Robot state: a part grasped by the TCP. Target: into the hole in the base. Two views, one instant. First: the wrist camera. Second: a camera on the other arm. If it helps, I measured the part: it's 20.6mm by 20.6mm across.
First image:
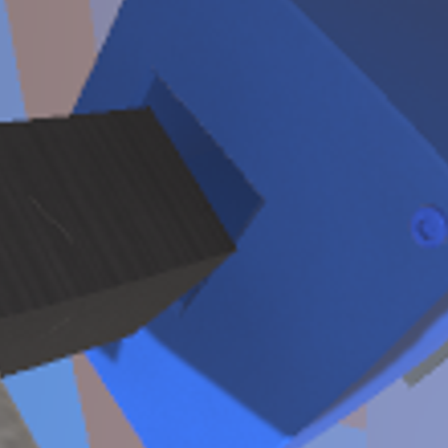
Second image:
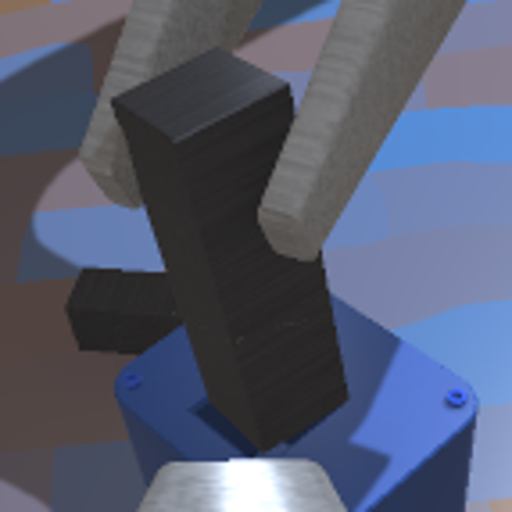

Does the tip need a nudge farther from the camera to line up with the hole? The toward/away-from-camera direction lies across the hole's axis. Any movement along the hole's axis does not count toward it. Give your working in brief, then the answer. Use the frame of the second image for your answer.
The second image: tip at x=278, y=401, hole at x=264, y=407
The first image: tip at x=144, y=223, hole at x=166, y=194
Let g be the gap along the axis, d the offset away from the second image's camera, and s the offset to the right in the second image
s ≈ 2.9 mm
In the second image it looks 0.7 mm out along the axis: 0.65 g + 0.76 d - 0.01 s = 0.7
In the first image it looks 3.6 mm out along the axis: 0.73 g - 0.68 d + 0.1 s = 3.6
Solving: g = 3.0 mm, d = -1.6 mm
Answer: Yes
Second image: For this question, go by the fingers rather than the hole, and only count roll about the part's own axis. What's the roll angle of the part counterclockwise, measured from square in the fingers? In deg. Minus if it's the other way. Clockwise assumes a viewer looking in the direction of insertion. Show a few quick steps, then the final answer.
Across its tip, its midline runs from x=236, y=428 to x=319, y=376
Square in the fingers, that would run from x=253, y=437 to x=301, y=368
So it's rolled about 27° clockwise
Answer: -27
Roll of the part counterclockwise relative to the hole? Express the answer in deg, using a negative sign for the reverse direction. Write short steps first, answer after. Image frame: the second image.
Across its tip, its midline runs from x=236, y=428 to x=319, y=376
Matched to the hole, that would run from x=240, y=431 to x=314, y=373
So it's rolled about 8° clockwise
Answer: -8
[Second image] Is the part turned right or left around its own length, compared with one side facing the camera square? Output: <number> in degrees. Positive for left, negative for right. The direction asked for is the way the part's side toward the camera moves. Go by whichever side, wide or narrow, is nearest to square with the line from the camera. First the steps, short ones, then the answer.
Across its tip, its midline runs from x=236, y=428 to x=319, y=376
Square to the camera, that would run from x=228, y=415 to x=328, y=388
So it's rolled about 24° right
Answer: -24
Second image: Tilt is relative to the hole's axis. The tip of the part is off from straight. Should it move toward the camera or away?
away
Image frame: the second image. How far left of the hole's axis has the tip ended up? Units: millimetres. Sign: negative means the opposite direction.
-2.9
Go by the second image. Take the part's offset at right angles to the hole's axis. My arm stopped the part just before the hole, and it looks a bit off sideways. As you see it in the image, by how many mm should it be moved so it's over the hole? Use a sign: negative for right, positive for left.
+2.9 mm
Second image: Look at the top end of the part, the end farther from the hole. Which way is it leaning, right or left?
Left
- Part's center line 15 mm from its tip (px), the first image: x=59, y=243
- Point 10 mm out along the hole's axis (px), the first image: x=107, y=214
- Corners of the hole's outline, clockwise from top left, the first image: x=150, y=76, x=256, y=201, x=177, y=307, x=90, y=188
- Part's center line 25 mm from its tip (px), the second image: x=252, y=303
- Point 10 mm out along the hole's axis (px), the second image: x=260, y=374
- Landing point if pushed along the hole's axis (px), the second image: x=279, y=411
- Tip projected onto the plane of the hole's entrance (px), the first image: x=162, y=217
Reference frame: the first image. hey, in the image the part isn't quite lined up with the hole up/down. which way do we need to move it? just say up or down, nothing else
up
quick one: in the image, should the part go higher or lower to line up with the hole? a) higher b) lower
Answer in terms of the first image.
a
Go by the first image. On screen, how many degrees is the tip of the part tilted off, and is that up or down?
4°, down
